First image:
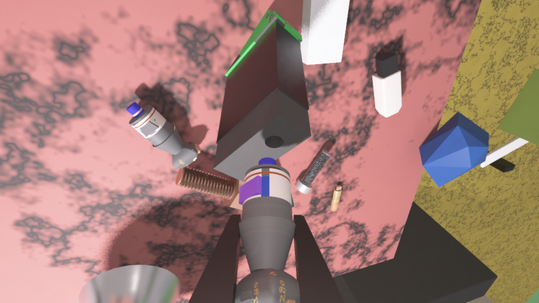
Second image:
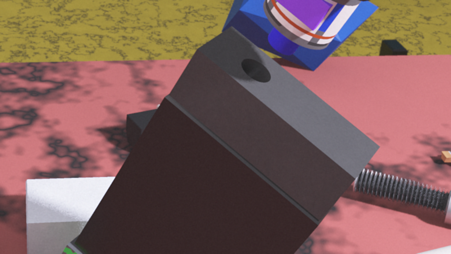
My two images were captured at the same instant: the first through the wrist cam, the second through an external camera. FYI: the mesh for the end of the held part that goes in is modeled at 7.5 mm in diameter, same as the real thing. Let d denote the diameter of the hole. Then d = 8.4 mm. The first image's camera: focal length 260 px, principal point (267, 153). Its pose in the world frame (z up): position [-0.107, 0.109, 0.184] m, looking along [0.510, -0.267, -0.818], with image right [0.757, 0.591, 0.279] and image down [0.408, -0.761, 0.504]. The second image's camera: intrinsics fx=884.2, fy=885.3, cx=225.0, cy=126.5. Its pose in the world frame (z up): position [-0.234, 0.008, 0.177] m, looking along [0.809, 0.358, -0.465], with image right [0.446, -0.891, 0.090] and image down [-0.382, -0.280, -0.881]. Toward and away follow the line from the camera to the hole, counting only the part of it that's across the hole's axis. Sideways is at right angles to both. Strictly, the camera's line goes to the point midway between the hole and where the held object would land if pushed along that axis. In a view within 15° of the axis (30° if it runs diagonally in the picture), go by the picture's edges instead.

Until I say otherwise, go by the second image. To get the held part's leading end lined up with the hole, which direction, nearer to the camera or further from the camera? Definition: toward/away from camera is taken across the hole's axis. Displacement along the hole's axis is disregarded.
Further
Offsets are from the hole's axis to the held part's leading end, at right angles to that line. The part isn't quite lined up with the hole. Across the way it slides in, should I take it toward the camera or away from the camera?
away
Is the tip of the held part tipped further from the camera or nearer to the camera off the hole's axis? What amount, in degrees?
0°
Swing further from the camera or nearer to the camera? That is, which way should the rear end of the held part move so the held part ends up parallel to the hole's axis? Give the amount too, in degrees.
0°
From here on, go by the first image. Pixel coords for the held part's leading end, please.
(267, 162)
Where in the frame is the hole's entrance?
(274, 142)
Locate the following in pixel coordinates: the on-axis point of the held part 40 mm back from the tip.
(266, 263)
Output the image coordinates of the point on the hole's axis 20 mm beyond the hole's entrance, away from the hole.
(274, 180)
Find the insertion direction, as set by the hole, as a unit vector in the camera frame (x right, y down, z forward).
[0.00, -0.78, 0.62]
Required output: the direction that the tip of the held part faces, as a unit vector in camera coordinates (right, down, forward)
[0.01, -0.79, 0.61]
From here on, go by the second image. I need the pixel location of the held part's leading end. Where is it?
(280, 44)
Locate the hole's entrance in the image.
(256, 70)
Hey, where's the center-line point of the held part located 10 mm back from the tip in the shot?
(303, 13)
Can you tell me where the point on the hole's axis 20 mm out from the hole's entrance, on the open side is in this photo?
(297, 10)
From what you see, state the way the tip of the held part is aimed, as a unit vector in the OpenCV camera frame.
[-0.48, 0.67, 0.57]
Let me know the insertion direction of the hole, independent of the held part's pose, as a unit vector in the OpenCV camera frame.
[-0.47, 0.67, 0.57]
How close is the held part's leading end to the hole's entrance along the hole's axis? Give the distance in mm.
11.3 mm
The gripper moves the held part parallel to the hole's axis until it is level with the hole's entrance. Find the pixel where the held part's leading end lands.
(257, 78)
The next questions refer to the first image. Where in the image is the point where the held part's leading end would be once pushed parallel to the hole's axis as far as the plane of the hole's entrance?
(267, 141)
